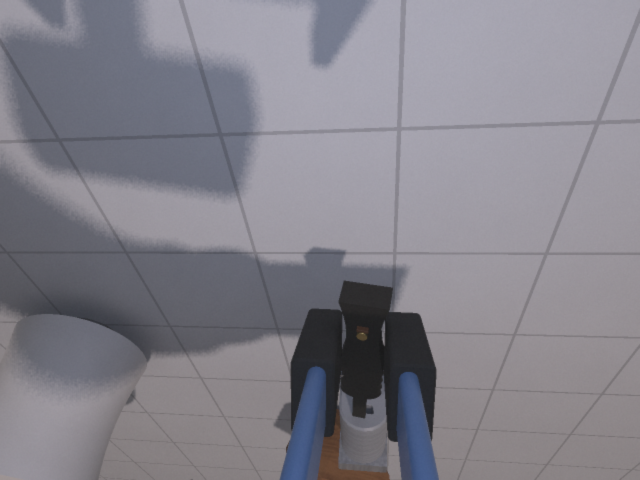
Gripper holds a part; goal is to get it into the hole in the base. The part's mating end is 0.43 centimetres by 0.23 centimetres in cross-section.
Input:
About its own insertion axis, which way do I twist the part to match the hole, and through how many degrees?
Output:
Counterclockwise, through 8 degrees.

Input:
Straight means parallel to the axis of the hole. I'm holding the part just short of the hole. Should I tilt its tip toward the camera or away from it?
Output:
Away from the camera.

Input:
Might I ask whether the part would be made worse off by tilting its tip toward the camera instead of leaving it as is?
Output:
Yes

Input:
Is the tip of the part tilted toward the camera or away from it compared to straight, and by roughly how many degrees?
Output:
Toward the camera, 5°

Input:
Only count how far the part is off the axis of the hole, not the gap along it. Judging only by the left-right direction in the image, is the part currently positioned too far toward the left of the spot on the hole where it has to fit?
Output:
Yes

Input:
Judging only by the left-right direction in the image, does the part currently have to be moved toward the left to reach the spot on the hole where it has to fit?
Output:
No

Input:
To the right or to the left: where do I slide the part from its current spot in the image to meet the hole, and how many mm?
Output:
To the right, 2.1 mm

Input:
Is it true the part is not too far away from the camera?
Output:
Yes

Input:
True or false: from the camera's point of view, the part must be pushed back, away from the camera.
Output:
True
